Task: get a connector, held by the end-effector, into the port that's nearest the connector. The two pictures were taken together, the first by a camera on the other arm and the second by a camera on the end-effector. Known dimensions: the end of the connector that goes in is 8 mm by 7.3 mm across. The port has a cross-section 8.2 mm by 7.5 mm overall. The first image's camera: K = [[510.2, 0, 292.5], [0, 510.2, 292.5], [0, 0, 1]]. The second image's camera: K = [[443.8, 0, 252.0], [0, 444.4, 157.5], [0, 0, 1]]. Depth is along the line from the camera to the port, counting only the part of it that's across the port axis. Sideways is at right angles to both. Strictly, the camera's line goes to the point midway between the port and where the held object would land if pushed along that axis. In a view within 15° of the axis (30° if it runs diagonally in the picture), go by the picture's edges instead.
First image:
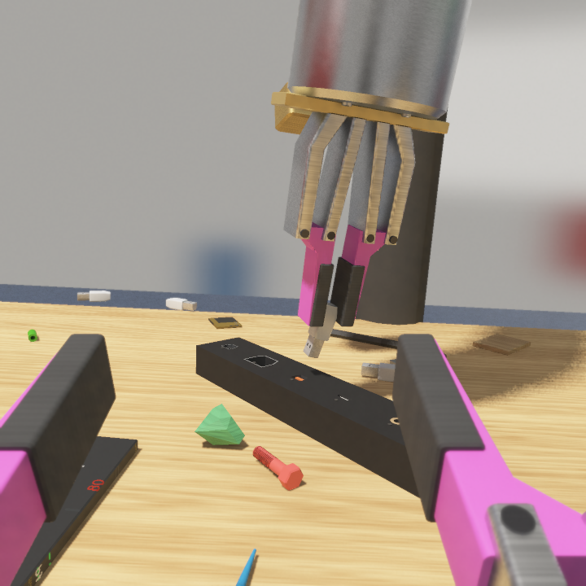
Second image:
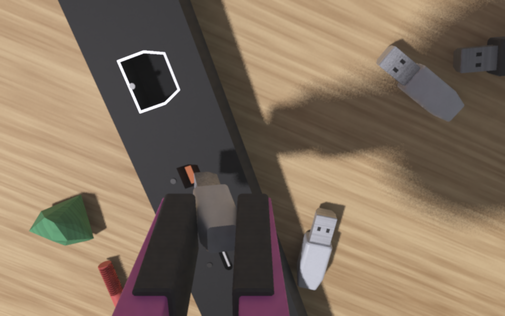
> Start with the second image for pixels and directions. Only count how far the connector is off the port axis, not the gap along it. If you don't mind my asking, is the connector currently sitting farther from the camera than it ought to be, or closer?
closer

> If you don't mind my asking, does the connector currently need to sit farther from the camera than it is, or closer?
farther

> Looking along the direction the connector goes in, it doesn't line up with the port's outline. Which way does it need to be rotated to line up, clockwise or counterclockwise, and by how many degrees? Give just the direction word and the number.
counterclockwise 20

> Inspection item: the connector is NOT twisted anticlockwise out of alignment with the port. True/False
True

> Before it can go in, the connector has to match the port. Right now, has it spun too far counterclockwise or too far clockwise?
clockwise

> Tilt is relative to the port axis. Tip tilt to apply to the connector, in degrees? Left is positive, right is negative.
-17°

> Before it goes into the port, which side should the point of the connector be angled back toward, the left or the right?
It should be angled back toward the right.

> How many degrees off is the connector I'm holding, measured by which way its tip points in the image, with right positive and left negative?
-17°

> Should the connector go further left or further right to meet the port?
left

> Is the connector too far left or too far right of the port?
right
